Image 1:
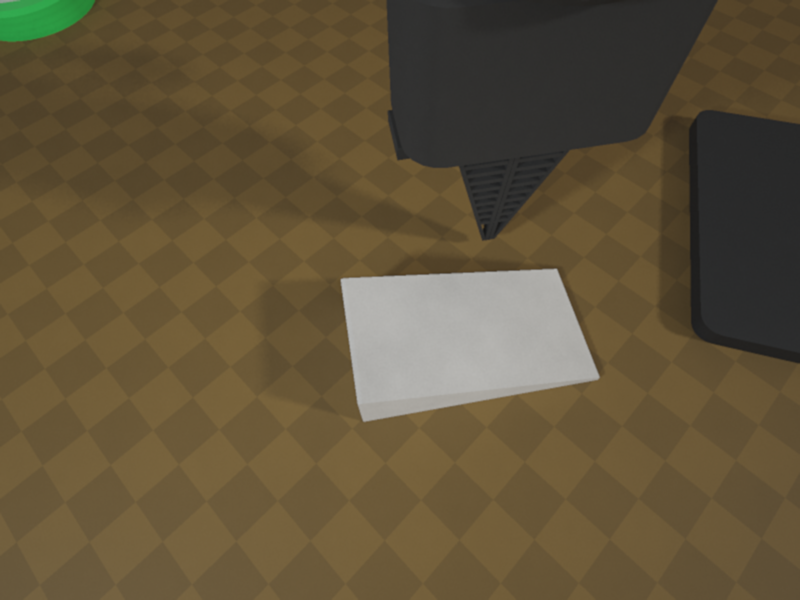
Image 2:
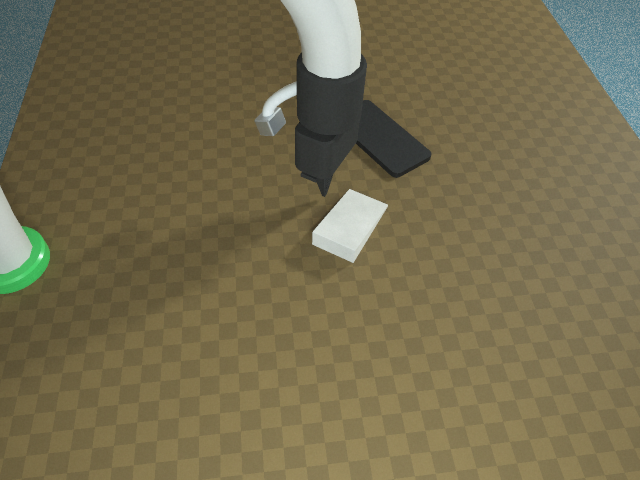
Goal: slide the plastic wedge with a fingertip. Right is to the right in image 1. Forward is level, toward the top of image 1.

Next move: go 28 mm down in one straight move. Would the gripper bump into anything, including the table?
Yes
